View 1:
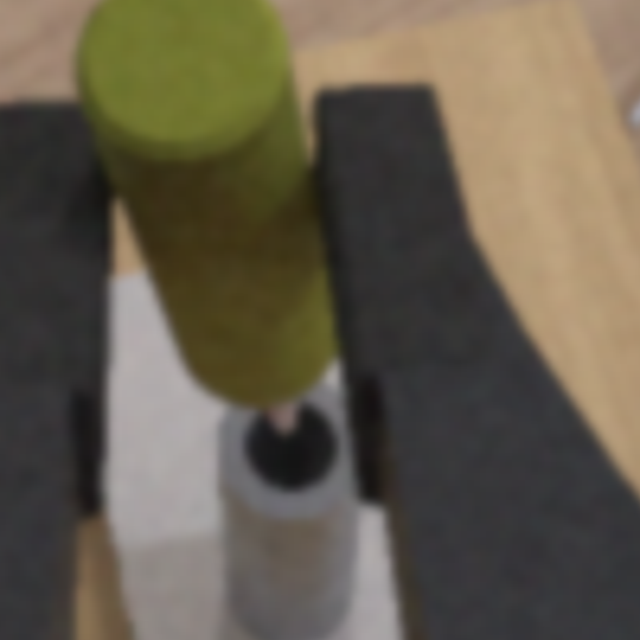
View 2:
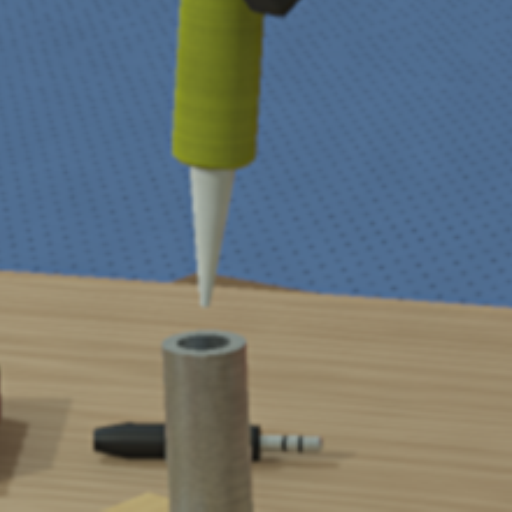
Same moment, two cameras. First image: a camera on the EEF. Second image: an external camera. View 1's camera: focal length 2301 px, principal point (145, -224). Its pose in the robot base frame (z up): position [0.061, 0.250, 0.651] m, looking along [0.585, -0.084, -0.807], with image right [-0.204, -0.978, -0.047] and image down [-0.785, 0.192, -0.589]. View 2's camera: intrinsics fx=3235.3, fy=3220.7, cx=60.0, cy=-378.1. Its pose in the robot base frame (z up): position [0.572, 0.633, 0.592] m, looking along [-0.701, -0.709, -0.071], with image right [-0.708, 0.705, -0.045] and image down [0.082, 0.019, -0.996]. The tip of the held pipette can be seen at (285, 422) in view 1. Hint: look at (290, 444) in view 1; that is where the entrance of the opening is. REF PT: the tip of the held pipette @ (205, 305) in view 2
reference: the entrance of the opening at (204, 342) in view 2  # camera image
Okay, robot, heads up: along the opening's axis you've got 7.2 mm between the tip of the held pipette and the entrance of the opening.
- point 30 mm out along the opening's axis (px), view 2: (197, 184)

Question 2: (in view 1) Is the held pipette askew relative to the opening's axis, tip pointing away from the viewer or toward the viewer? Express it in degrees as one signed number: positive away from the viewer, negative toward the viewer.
3

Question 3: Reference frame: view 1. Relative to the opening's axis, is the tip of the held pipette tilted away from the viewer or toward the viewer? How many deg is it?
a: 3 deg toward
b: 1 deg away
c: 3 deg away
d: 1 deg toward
c
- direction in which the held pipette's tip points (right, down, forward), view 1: [0.14, 0.54, 0.83]
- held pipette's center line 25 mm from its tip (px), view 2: (212, 174)

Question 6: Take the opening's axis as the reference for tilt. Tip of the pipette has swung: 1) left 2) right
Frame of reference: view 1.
2

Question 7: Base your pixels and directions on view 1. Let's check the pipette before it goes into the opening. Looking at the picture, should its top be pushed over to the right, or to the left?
Right
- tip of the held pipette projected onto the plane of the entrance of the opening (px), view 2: (206, 343)
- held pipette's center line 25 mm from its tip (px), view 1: (261, 339)
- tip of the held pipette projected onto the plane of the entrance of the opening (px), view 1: (285, 447)
